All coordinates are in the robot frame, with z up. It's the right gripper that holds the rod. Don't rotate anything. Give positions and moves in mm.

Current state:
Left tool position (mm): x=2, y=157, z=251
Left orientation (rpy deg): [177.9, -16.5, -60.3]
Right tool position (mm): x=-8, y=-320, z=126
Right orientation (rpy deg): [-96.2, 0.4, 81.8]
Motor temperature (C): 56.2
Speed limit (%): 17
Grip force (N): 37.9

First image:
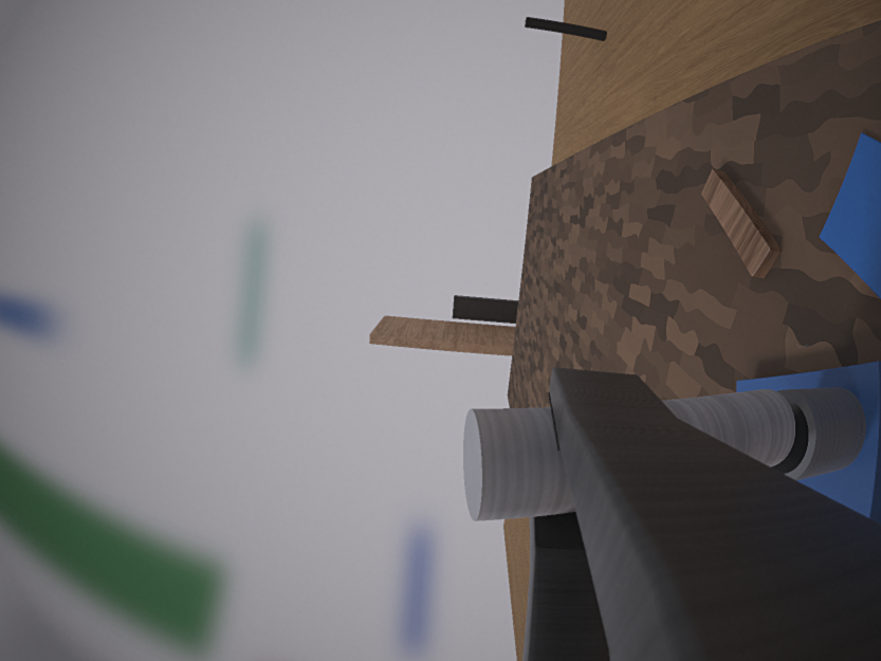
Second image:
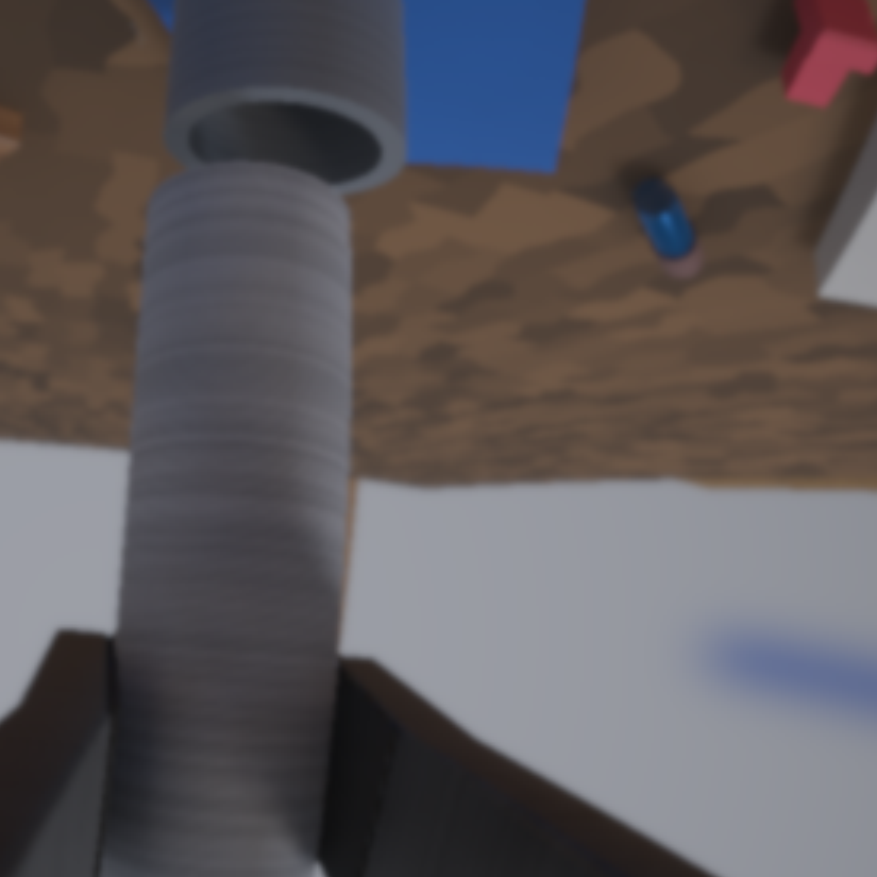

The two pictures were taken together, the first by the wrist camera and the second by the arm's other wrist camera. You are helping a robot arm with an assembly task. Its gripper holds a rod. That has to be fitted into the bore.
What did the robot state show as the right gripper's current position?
x=-8, y=-320, z=126

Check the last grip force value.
37.9 N

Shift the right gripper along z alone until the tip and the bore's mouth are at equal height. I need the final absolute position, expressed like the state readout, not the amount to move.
x=-8, y=-320, z=114

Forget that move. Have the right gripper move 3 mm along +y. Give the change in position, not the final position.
x=0, y=3, z=0
